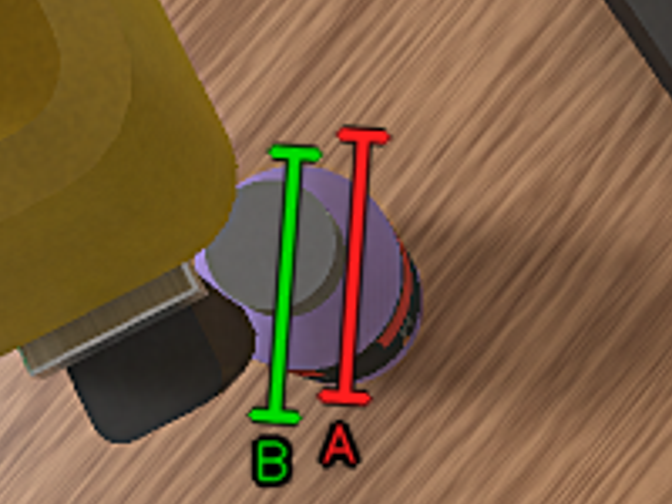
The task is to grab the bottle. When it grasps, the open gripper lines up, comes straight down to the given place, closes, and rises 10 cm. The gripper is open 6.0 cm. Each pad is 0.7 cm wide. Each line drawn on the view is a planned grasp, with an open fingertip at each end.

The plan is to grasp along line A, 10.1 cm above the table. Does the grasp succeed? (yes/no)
no
